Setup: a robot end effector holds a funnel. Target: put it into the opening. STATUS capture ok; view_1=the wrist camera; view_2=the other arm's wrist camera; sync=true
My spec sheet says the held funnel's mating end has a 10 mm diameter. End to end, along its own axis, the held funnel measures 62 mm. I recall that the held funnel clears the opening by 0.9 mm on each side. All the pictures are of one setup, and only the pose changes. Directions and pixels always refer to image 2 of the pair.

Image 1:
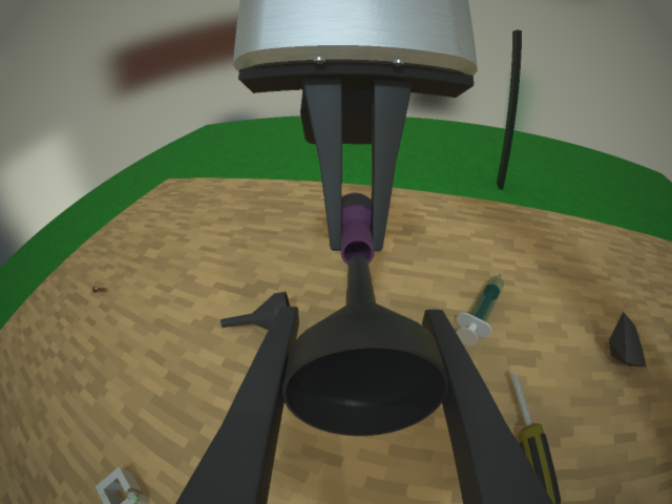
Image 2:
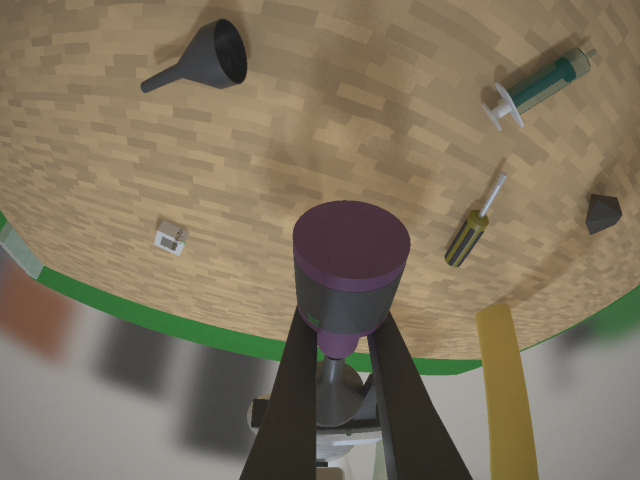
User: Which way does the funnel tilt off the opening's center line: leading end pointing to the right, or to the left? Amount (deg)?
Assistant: 0°
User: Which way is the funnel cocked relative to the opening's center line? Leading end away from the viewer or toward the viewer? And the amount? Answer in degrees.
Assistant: 0°
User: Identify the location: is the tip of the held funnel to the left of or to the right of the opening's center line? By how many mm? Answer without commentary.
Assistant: 0 mm
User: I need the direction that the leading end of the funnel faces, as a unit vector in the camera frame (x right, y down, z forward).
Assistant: [0.02, -0.74, -0.67]

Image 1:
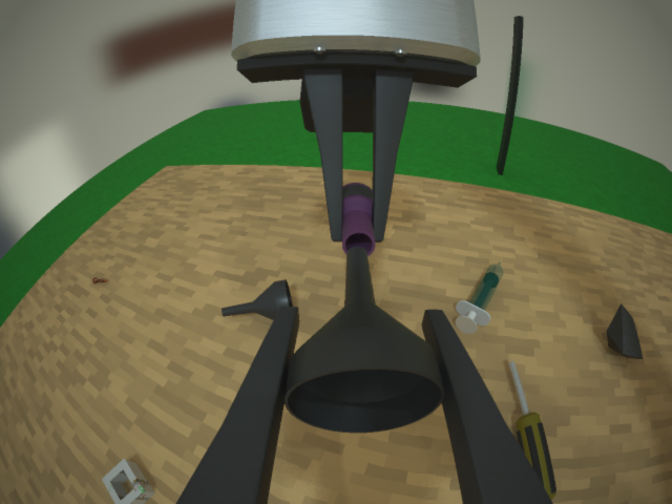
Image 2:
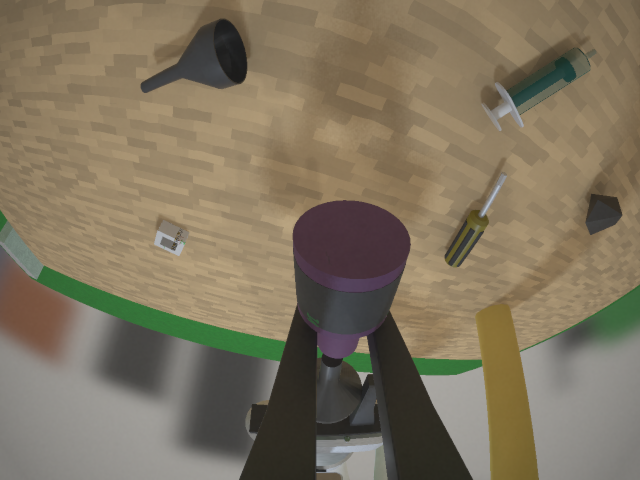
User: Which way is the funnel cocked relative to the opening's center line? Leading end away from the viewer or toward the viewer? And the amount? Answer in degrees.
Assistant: 4° toward
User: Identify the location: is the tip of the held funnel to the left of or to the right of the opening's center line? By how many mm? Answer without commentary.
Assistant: 1 mm left
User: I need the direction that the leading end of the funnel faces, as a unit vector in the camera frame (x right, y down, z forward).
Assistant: [0.01, -0.69, -0.72]

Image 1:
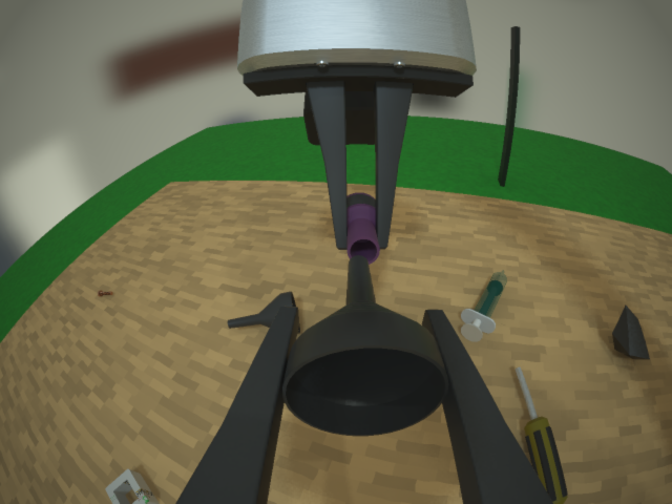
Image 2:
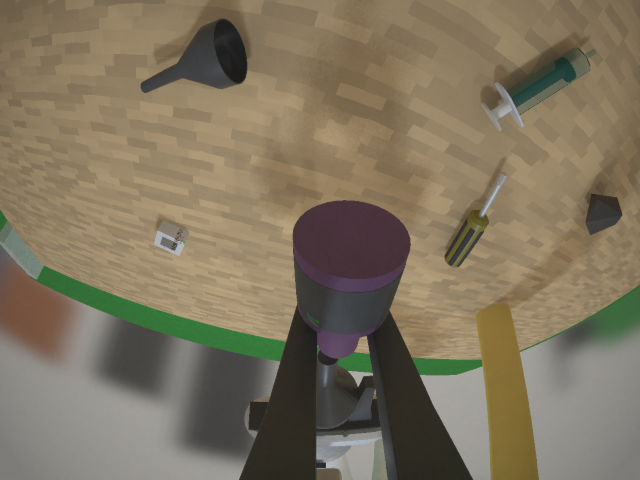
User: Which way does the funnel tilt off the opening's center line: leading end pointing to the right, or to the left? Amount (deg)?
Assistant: 0°
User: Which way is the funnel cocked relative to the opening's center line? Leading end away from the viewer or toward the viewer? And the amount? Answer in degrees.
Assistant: 0°
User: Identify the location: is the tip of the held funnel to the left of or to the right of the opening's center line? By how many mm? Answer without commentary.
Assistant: 3 mm left
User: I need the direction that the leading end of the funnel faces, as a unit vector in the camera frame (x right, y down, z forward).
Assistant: [0.02, -0.74, -0.67]

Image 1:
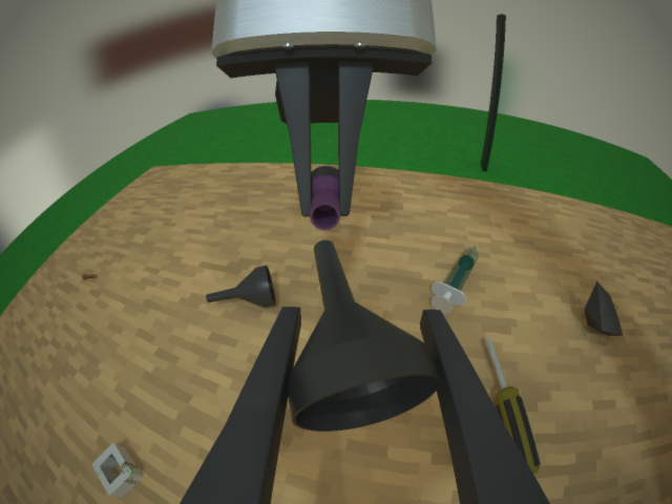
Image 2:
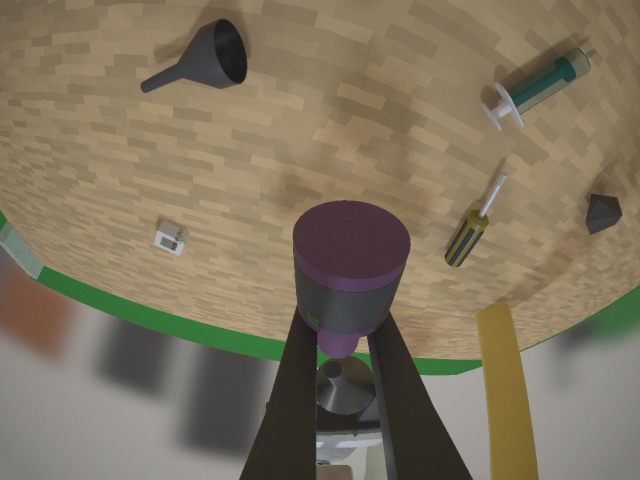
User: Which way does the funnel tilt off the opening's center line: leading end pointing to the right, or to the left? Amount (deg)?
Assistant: 9° left
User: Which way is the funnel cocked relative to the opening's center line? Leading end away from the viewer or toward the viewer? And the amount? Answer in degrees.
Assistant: 12° toward
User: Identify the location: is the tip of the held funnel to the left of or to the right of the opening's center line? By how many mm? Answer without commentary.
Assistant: 0 mm
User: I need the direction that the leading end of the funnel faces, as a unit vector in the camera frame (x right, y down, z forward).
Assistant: [-0.17, -0.60, -0.78]
